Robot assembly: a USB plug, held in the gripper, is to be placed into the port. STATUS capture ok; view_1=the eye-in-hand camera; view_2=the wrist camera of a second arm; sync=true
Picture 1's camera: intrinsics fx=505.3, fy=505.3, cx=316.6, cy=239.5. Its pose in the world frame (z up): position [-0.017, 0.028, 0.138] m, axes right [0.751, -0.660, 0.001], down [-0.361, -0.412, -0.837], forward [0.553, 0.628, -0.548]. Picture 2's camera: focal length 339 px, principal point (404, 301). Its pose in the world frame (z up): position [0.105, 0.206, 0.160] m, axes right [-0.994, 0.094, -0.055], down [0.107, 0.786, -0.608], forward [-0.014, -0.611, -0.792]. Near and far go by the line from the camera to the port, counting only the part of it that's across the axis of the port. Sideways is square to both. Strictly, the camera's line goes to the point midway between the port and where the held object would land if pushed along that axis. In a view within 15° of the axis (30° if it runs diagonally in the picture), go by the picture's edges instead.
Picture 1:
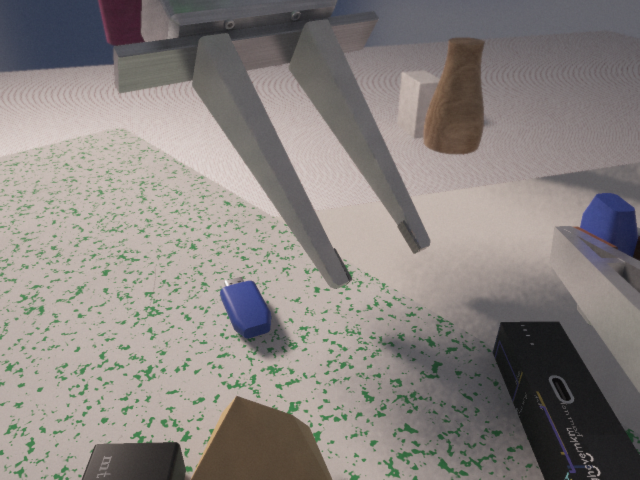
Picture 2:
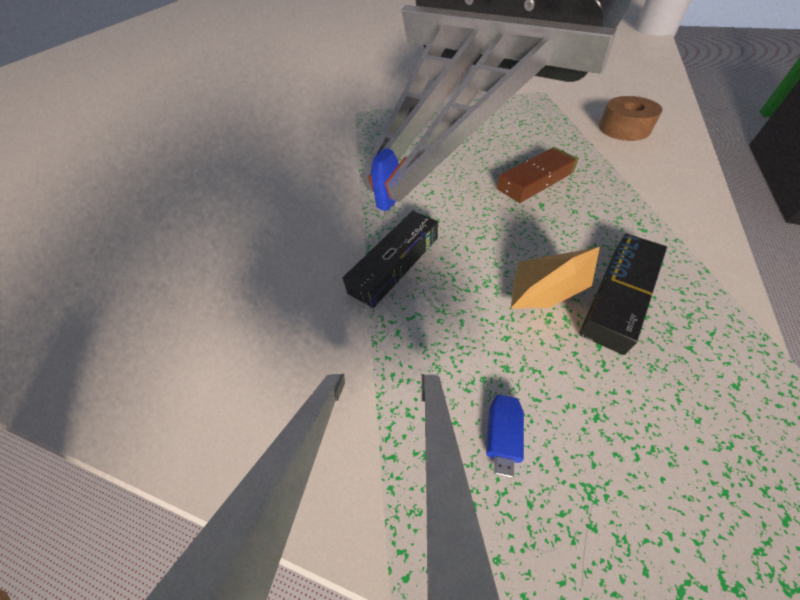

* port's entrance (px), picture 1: (561, 389)
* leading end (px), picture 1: (586, 316)
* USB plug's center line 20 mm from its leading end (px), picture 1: (602, 252)
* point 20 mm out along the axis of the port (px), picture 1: (579, 341)
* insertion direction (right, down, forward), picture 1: [0.00, 0.84, 0.55]
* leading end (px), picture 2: (389, 211)
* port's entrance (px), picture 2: (389, 253)
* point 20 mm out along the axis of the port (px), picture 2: (386, 228)
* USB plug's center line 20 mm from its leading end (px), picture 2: (386, 180)
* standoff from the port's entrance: 31.1 mm
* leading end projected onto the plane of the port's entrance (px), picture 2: (394, 253)
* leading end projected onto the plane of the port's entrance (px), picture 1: (556, 394)
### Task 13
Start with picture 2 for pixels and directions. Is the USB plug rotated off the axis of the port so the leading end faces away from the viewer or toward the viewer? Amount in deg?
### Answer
6 degrees away
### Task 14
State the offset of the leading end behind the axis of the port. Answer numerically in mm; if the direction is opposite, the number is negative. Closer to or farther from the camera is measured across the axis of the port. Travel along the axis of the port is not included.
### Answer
0.0
